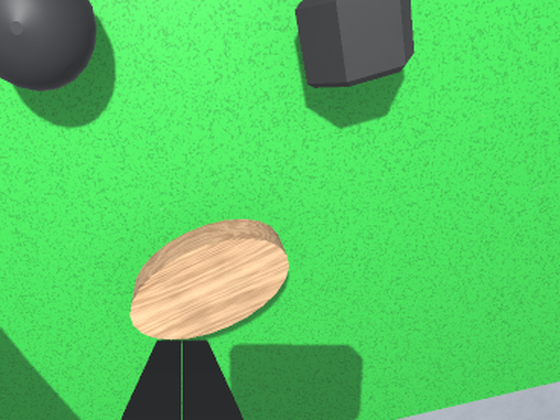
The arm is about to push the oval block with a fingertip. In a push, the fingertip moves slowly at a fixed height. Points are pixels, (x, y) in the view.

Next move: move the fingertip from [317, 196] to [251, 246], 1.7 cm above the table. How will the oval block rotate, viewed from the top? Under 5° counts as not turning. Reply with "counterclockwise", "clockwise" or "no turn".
no turn
